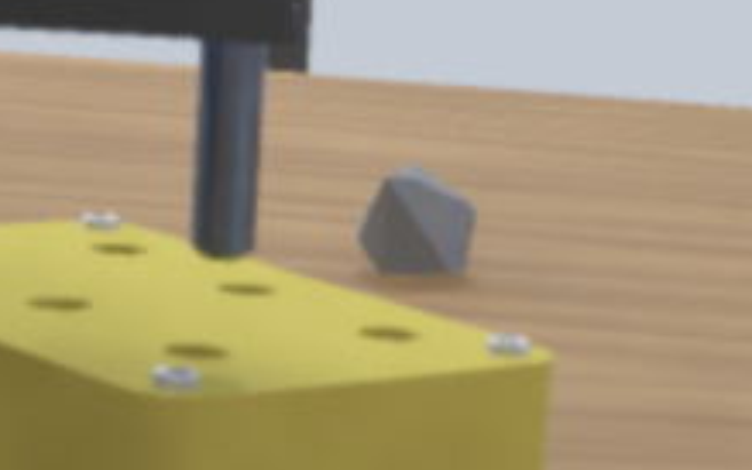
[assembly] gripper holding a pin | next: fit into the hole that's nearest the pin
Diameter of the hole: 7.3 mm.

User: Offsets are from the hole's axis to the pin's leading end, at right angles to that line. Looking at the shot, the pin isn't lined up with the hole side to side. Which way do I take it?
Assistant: Left
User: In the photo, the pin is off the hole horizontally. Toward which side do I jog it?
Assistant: The left side
